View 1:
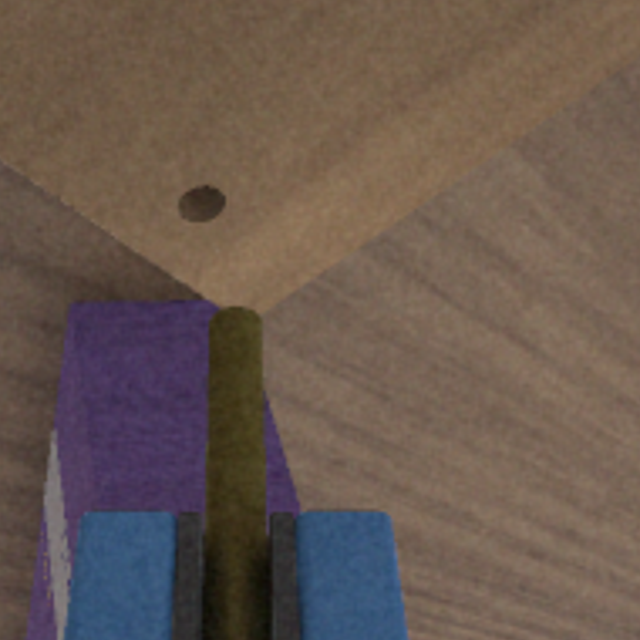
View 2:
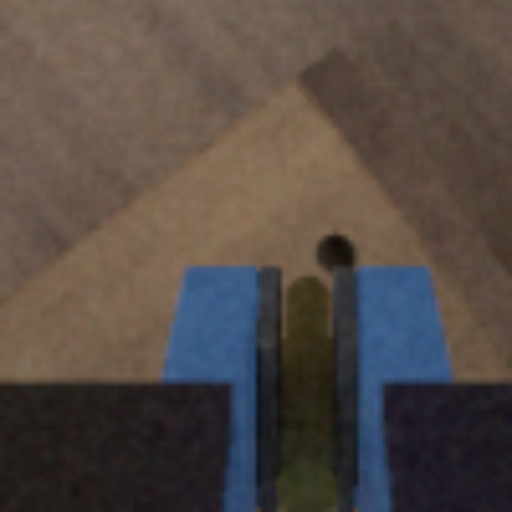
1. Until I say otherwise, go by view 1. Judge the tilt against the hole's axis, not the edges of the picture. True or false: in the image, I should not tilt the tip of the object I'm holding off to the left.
False
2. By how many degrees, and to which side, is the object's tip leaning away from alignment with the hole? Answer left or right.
13 degrees, right
